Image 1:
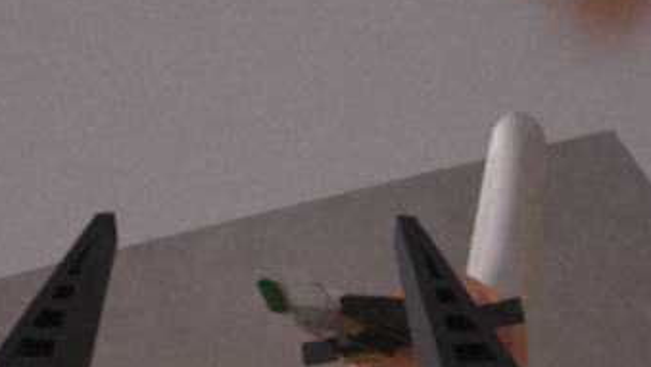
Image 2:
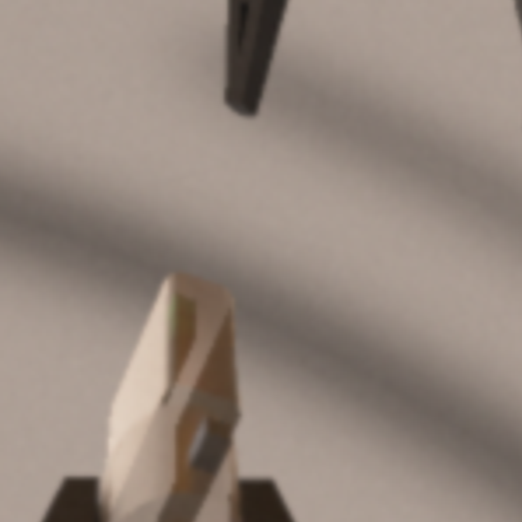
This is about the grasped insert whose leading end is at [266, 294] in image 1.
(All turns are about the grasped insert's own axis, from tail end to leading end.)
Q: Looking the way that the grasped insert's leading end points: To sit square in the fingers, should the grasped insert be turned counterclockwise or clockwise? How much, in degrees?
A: counterclockwise, 20 degrees
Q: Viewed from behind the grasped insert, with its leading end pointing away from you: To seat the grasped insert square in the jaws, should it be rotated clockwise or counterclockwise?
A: counterclockwise
